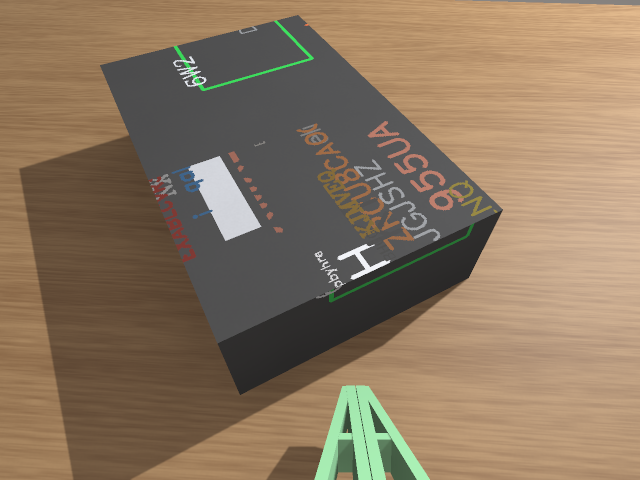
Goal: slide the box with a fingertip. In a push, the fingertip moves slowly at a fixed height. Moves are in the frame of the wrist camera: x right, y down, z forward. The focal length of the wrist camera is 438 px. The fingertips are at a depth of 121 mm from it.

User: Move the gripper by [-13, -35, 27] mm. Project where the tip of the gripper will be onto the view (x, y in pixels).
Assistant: [309, 266]

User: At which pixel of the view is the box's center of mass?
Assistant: [275, 166]

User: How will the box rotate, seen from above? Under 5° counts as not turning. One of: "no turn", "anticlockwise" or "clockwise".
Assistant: no turn
